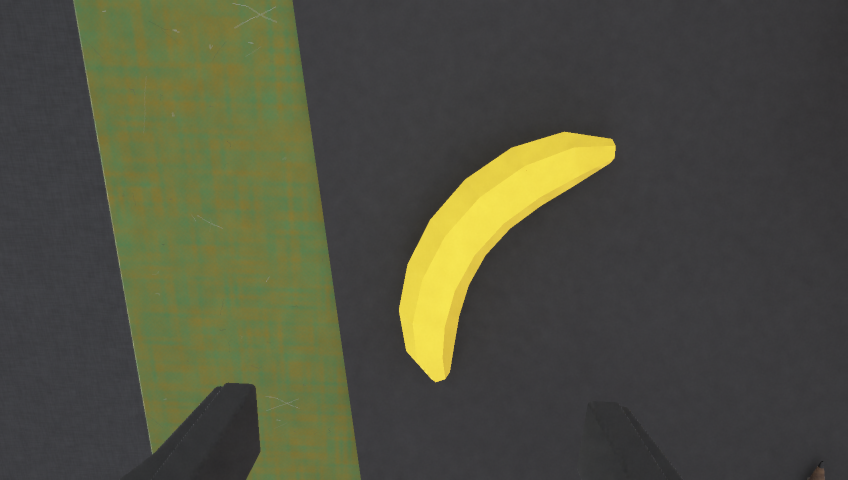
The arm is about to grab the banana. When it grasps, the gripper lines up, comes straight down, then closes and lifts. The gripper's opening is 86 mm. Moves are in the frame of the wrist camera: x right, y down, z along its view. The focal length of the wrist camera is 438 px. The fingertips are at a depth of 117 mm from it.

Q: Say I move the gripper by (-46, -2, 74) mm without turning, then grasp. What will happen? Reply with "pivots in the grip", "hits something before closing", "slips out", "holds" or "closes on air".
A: hits something before closing
